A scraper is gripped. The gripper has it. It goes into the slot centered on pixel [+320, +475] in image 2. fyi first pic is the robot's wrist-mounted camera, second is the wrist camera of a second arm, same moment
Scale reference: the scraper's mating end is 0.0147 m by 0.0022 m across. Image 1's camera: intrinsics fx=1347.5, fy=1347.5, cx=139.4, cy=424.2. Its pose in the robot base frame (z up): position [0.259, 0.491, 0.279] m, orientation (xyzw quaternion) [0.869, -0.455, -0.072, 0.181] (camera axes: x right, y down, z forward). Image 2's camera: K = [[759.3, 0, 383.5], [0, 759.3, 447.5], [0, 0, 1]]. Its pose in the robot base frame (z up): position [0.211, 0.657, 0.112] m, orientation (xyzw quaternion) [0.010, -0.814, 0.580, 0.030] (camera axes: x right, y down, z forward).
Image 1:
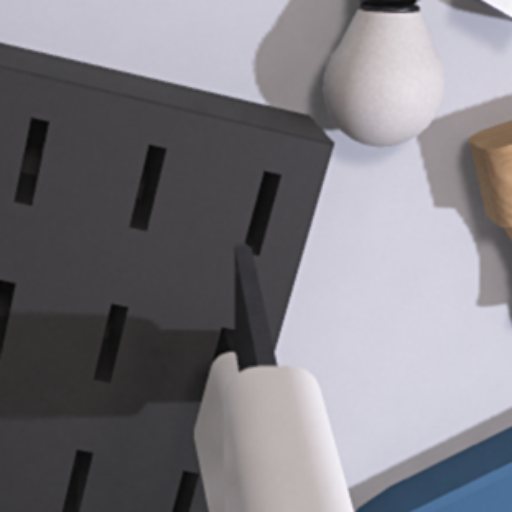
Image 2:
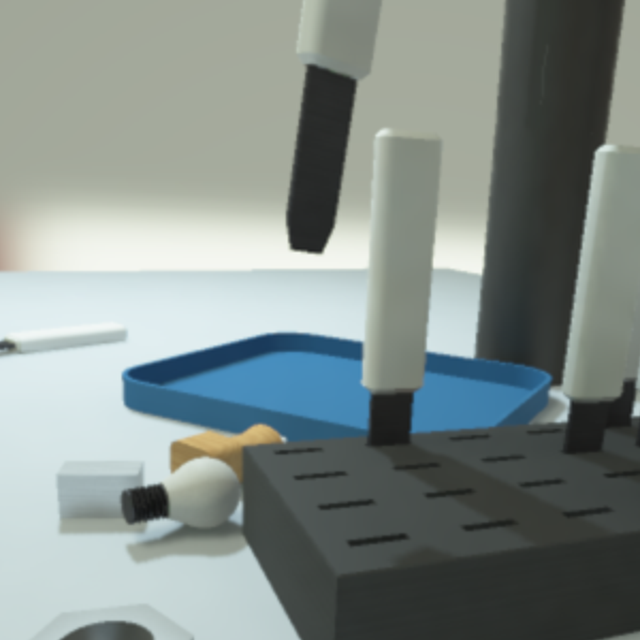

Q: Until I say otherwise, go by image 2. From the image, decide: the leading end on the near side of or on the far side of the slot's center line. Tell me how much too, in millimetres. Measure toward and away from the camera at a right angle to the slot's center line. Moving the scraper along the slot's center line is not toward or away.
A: far side, 8 mm
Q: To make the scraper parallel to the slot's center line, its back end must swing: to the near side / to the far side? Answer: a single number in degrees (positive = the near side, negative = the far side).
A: +2
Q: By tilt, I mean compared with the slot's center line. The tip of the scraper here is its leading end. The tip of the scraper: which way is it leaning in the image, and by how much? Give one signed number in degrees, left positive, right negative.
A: 7°
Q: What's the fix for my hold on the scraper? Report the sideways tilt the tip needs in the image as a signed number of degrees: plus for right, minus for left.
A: 7°
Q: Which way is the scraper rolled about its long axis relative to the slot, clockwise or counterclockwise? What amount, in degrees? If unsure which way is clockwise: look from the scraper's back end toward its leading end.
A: counterclockwise, 15°
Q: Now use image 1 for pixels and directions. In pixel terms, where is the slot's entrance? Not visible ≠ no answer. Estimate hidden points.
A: (147, 188)
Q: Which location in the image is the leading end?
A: (238, 275)
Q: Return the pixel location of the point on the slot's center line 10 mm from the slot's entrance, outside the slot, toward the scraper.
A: (150, 200)
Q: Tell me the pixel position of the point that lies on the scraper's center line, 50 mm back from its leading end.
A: (272, 454)
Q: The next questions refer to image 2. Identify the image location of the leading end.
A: (306, 252)
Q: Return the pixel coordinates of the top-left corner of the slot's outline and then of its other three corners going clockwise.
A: (292, 475), (344, 471), (348, 475), (296, 480)
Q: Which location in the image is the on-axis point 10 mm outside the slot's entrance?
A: (322, 443)
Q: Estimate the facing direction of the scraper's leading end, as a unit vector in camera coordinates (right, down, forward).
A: [-0.18, 0.95, 0.27]
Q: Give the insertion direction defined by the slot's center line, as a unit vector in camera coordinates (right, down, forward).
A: [-0.06, 0.94, 0.33]
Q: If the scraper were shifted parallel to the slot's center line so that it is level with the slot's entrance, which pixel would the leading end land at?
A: (300, 465)
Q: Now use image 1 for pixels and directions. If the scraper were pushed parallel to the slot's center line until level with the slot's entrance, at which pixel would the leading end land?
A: (202, 182)
